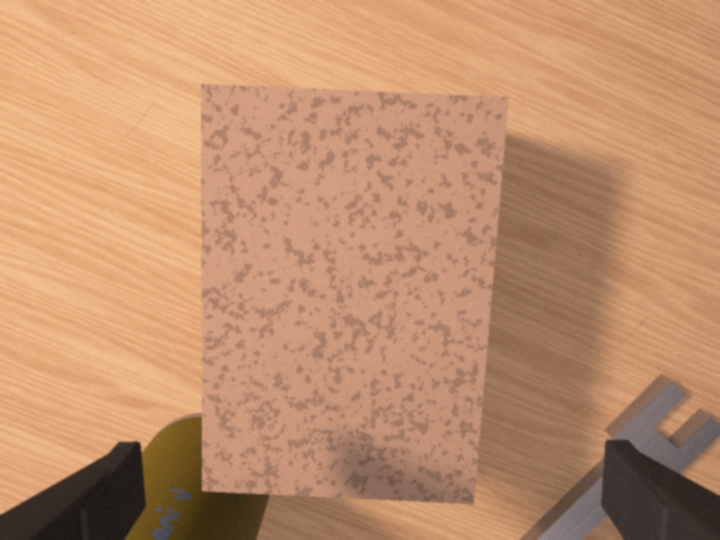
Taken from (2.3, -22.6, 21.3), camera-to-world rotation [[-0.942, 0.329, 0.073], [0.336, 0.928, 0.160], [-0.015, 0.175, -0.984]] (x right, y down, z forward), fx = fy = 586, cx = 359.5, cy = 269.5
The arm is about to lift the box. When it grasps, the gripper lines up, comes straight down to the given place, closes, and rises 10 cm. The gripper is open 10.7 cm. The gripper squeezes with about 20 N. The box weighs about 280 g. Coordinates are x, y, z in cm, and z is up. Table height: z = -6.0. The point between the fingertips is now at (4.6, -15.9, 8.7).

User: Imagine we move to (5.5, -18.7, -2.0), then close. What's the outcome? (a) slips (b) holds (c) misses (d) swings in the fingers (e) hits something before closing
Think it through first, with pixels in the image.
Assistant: Open fingertips: (195, 287) and (458, 285)
Their height above the table: 4.0 cm
Way in: a finger hits the box at (482, 290).
Answer: e

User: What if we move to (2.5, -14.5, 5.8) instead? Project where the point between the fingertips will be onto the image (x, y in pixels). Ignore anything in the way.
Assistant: (458, 442)

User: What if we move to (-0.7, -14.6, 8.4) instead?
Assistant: (603, 450)

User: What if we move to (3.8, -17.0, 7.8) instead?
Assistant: (389, 408)

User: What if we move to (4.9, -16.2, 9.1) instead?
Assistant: (352, 476)

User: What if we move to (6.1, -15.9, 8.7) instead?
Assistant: (313, 492)

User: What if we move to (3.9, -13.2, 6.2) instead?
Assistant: (428, 505)
